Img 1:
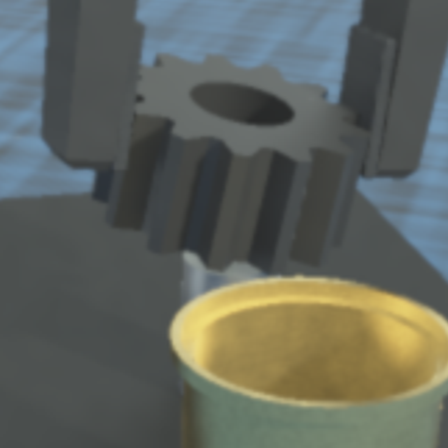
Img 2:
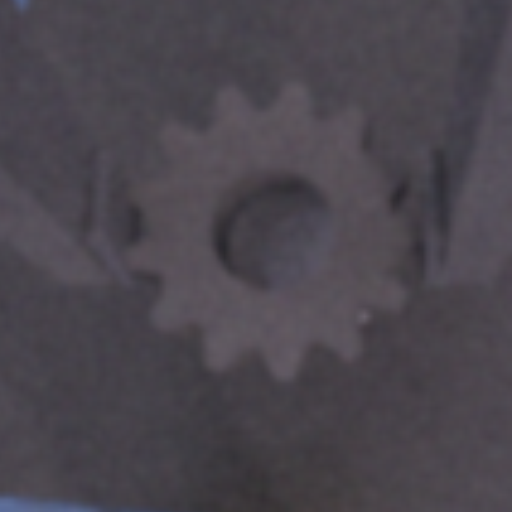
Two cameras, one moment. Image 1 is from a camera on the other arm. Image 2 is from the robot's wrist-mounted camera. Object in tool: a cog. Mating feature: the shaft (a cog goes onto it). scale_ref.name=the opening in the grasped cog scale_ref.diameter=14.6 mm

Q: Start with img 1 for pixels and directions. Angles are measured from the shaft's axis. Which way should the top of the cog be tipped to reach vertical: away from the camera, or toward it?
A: away

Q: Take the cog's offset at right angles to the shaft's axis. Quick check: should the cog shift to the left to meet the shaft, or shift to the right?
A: It should shift to the right.

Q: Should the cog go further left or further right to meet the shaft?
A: right

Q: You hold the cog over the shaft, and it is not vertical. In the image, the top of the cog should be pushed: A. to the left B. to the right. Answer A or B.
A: A
